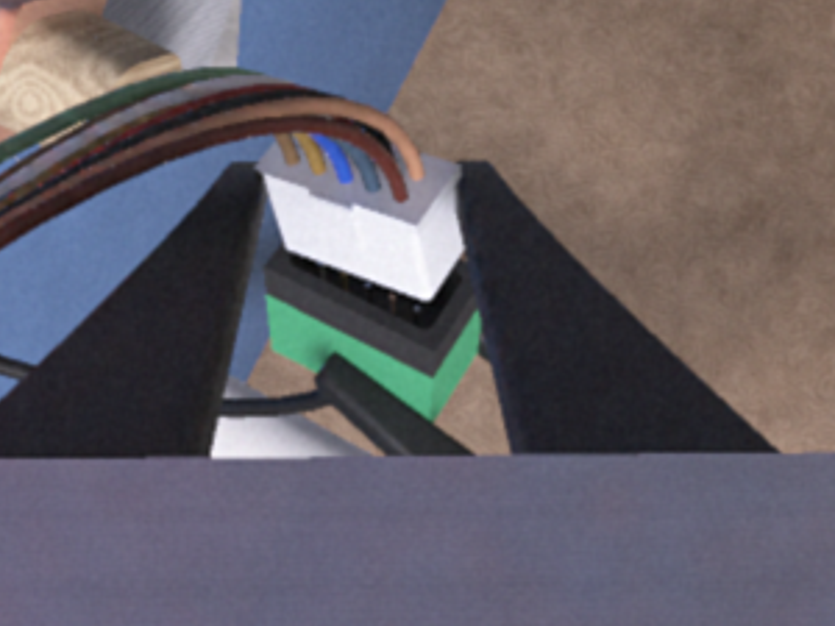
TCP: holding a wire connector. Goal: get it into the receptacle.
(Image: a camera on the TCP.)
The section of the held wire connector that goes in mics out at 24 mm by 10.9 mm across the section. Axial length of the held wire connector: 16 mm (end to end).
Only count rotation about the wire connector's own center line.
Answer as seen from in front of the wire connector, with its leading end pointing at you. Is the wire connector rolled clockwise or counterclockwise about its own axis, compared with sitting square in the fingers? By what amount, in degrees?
counterclockwise, 31 degrees
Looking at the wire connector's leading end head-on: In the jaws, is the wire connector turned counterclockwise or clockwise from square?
counterclockwise
